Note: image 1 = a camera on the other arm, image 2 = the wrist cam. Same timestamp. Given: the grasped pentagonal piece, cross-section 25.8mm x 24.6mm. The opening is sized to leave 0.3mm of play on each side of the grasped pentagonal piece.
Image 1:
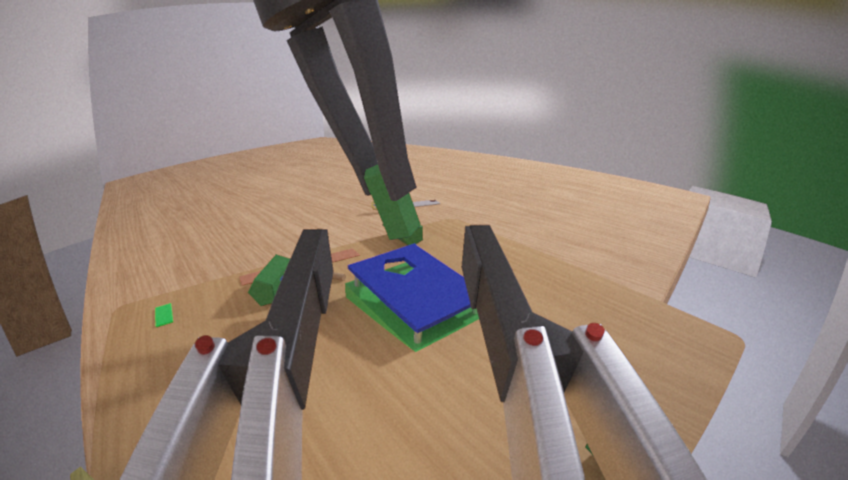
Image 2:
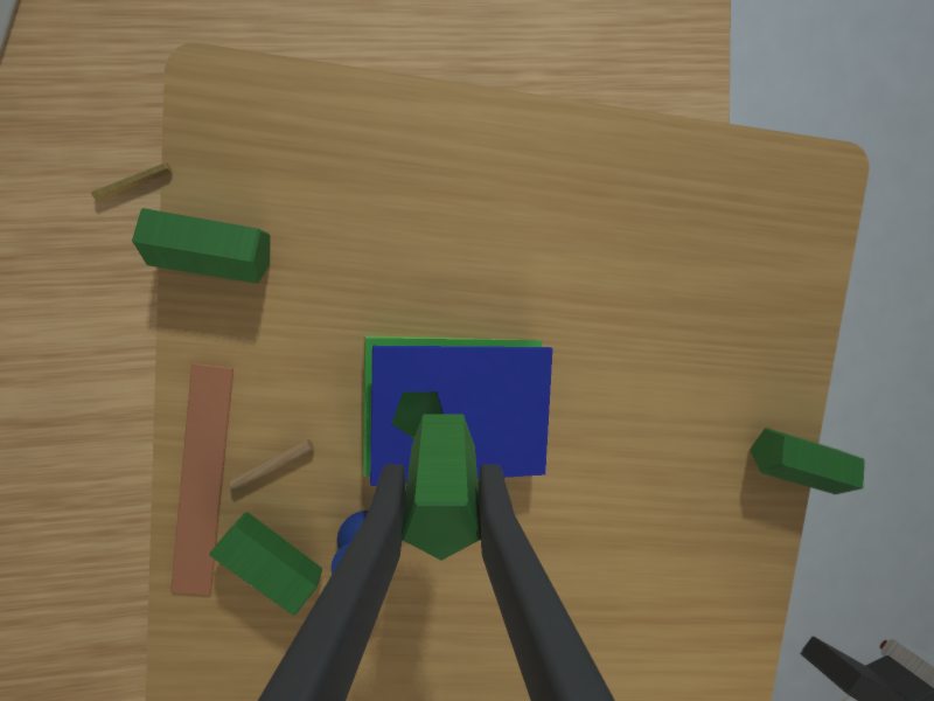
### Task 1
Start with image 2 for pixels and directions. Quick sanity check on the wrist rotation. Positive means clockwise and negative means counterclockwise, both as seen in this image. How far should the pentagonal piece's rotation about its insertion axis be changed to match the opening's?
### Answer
3°

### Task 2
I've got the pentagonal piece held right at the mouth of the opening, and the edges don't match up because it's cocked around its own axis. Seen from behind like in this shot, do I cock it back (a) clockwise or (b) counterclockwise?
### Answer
a

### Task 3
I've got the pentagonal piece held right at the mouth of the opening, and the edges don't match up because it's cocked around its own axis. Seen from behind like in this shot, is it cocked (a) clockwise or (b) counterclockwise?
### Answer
b

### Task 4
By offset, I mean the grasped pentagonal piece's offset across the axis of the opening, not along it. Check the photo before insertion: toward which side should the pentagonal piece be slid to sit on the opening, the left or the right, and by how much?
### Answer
The left, 5 mm

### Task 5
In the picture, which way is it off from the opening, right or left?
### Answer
right

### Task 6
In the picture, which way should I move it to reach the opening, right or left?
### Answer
left

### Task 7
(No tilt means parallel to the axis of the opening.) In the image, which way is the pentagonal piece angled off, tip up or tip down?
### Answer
Tip up

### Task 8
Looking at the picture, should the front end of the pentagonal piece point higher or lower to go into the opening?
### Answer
lower

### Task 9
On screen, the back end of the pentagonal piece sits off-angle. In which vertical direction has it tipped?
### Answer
Down

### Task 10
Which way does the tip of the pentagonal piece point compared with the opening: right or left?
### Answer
Right
